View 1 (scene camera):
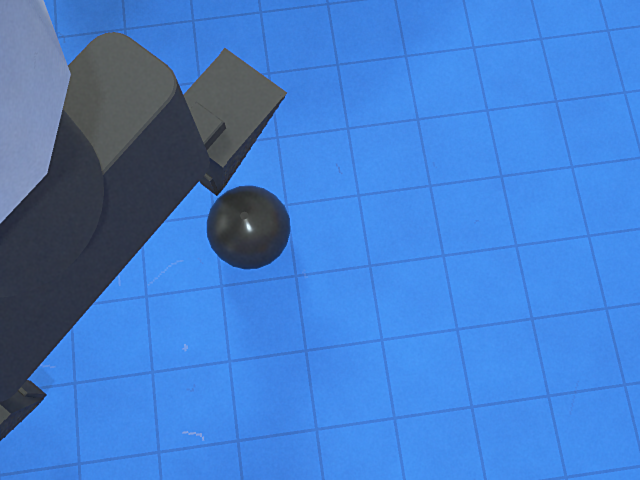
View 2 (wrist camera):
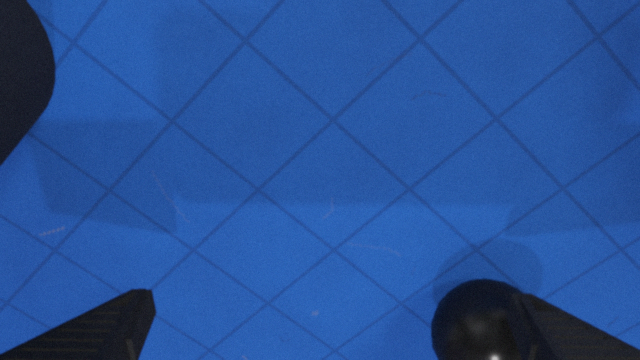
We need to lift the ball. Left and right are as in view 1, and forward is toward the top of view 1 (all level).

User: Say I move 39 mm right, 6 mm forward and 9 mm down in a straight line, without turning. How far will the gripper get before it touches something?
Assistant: About 3 mm
